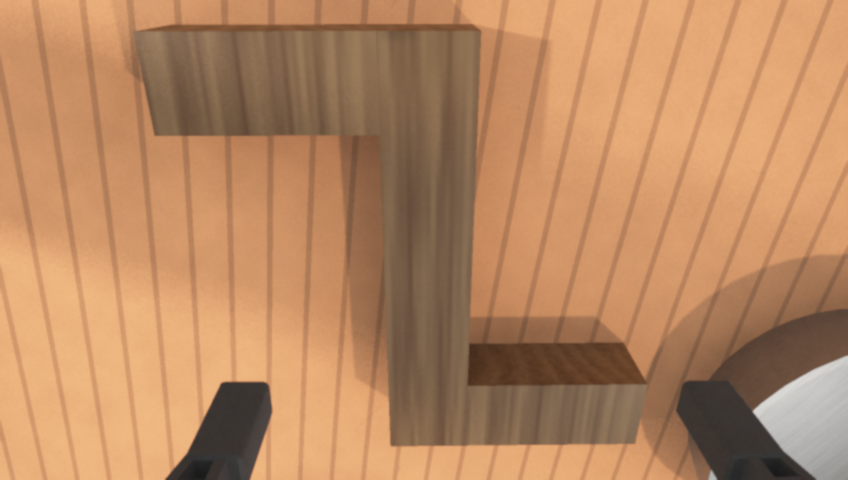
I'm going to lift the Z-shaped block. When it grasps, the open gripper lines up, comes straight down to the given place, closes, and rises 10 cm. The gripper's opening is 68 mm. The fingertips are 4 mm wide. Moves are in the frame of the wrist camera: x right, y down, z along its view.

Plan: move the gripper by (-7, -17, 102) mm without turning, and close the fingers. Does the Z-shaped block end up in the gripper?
Yes
